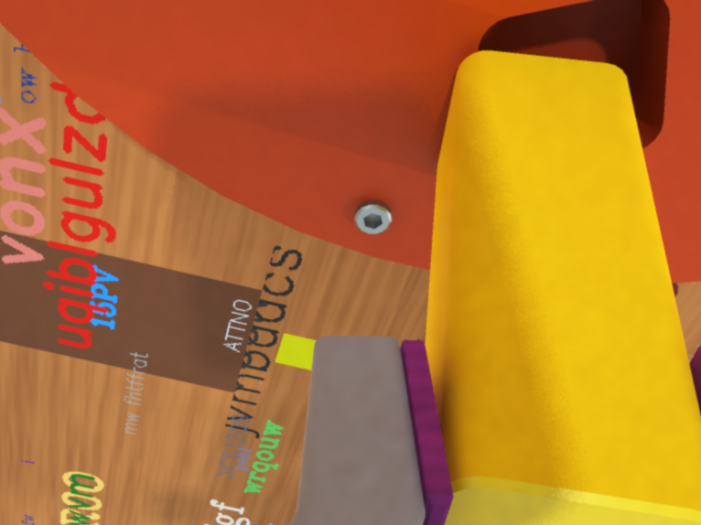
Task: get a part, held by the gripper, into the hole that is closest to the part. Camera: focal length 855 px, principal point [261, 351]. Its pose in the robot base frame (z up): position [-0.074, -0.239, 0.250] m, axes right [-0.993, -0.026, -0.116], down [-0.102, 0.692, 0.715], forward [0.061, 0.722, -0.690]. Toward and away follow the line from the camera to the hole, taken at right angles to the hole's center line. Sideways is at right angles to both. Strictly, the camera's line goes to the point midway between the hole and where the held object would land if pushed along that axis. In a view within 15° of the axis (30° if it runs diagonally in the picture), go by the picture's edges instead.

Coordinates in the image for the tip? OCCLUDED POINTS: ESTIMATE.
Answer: [526, 128]
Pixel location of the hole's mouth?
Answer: [572, 88]
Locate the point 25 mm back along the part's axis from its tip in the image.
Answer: [533, 250]
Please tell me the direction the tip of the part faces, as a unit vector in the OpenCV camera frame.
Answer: [0.18, -0.72, 0.67]
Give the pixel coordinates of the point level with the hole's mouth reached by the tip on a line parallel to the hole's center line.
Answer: [525, 121]
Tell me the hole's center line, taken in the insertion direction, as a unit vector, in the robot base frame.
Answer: [0.00, 0.00, -1.00]
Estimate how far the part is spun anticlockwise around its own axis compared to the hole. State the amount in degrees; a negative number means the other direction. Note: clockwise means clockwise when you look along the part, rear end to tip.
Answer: -17
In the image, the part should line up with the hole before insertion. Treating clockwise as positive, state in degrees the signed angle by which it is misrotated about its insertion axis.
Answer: +17°
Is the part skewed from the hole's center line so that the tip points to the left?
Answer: no
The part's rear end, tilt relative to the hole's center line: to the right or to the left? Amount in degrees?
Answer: left, 4°
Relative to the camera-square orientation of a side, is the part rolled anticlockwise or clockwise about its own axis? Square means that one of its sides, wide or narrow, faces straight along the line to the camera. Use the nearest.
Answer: clockwise
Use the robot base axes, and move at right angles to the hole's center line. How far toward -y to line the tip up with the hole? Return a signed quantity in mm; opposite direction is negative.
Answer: 5
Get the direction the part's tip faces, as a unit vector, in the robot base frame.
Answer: [-0.06, -0.02, -1.00]
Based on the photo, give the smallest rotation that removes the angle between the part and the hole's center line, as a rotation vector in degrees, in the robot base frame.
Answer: [1, -4, 0]
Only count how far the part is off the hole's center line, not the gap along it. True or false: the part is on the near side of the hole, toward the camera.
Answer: False
